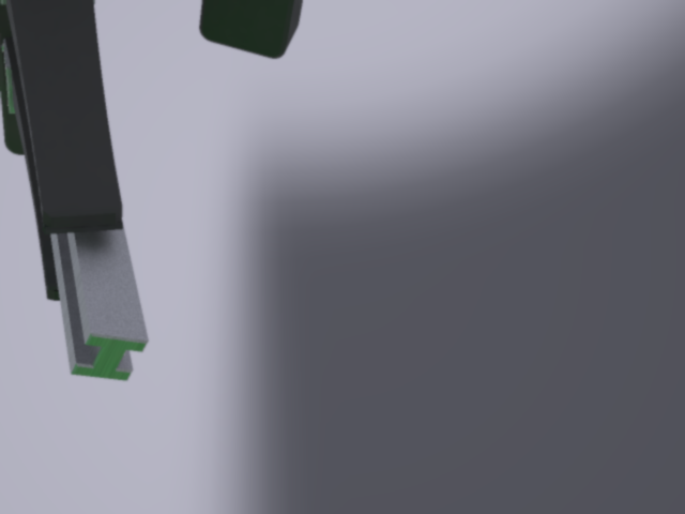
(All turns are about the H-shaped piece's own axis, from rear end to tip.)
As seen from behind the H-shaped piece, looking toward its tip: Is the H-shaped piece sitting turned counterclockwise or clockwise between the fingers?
counterclockwise
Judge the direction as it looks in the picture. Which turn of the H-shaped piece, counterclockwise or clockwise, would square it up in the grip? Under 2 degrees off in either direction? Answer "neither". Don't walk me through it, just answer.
counterclockwise
